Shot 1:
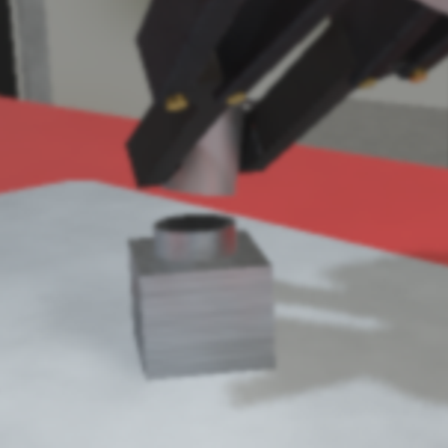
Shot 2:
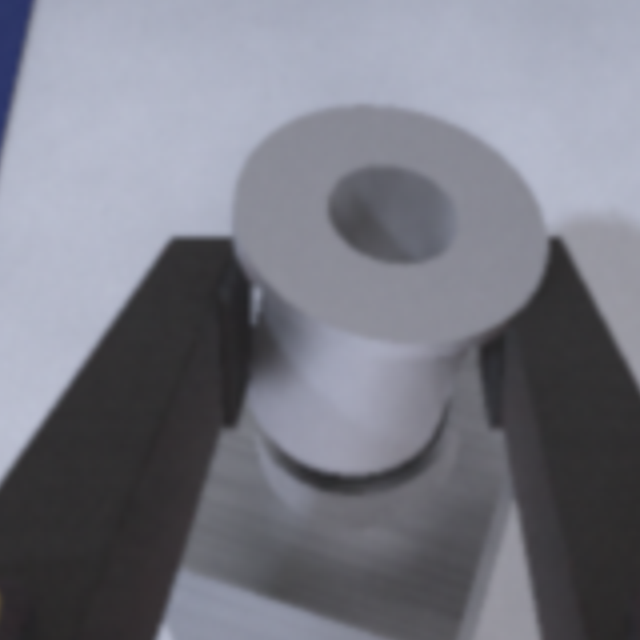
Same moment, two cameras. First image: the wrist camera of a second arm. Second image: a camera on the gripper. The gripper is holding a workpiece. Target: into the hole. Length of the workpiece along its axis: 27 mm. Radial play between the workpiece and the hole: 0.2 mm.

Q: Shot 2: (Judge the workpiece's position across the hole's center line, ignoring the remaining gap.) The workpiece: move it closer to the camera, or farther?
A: Farther
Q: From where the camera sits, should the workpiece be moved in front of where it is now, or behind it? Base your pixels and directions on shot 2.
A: behind
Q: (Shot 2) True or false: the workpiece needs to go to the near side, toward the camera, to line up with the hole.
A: False
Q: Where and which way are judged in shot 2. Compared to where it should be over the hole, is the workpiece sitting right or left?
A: left
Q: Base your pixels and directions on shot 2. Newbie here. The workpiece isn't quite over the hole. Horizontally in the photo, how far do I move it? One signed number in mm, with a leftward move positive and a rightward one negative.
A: -1.0 mm
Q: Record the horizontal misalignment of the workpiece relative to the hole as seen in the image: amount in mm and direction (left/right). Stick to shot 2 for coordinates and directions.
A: 1.0 mm left
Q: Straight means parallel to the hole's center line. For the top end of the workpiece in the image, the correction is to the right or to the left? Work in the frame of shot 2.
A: left
